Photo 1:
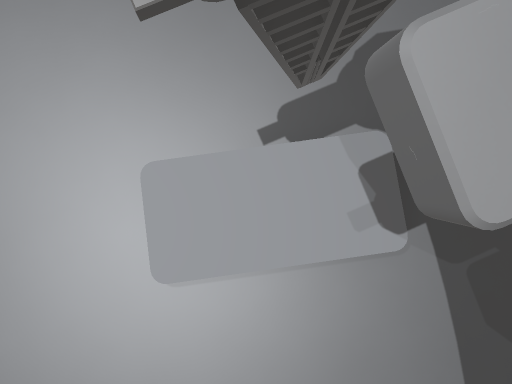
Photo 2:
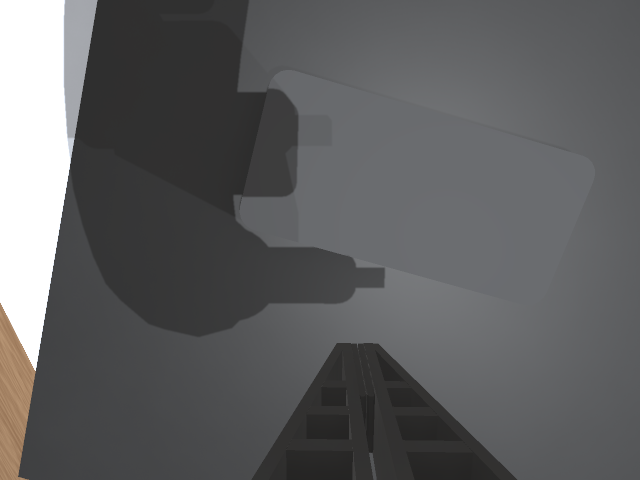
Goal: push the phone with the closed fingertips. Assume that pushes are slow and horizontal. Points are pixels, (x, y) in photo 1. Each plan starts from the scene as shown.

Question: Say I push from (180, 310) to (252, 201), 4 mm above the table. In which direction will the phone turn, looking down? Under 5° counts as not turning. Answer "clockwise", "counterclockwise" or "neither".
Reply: clockwise

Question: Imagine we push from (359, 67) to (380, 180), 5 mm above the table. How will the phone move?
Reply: It slides, and turns clockwise by about 20° (seen from above).

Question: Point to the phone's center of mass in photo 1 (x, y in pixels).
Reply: (272, 206)

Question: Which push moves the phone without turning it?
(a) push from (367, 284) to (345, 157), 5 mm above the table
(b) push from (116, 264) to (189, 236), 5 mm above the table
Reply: (b)

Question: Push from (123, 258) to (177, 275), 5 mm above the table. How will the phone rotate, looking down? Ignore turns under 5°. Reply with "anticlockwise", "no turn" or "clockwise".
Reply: anticlockwise

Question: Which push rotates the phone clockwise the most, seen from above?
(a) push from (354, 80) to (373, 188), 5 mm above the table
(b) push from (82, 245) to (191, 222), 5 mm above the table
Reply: (a)

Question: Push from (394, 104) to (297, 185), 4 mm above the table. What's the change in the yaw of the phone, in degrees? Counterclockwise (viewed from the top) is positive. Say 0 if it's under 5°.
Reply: -18

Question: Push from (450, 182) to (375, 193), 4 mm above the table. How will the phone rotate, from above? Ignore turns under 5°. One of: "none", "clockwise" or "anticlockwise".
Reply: none

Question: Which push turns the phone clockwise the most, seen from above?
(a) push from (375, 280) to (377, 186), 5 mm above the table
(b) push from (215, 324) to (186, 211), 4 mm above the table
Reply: (b)
